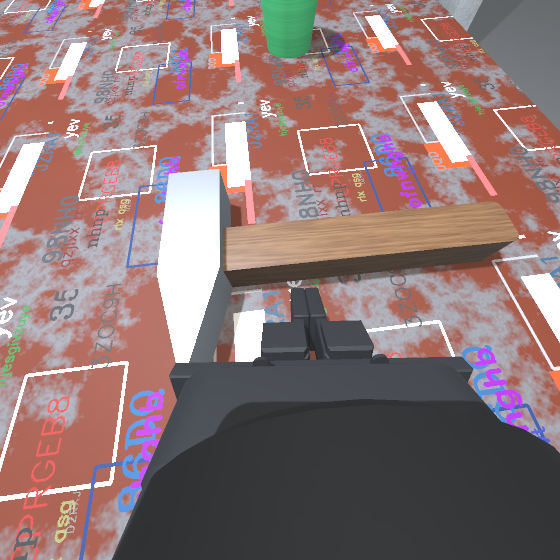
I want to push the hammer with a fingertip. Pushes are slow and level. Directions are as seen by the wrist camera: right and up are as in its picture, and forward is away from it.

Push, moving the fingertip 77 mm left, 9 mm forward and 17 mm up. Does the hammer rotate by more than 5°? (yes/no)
yes

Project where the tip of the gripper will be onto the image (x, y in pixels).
[159, 270]

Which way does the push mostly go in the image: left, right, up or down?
left
